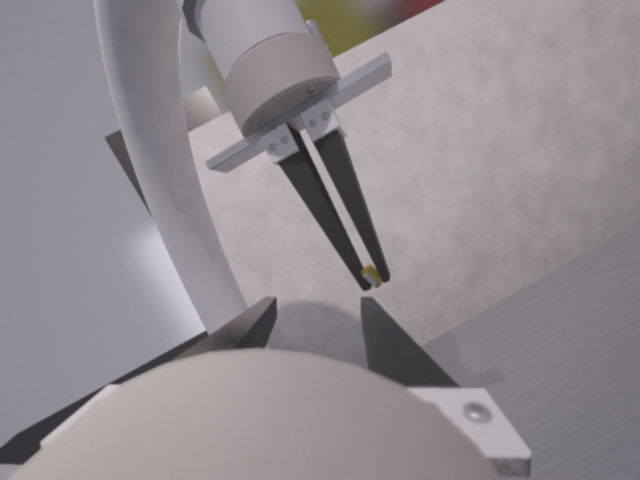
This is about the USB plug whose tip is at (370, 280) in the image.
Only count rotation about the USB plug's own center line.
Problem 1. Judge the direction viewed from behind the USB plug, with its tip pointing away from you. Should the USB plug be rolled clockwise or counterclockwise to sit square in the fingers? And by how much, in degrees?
Counterclockwise, 22°
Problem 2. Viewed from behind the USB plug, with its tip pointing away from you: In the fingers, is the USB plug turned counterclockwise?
No
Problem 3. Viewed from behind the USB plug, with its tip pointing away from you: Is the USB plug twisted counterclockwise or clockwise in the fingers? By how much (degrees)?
Clockwise, 22°
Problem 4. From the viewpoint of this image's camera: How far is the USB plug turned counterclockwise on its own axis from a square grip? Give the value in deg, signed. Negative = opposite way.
22
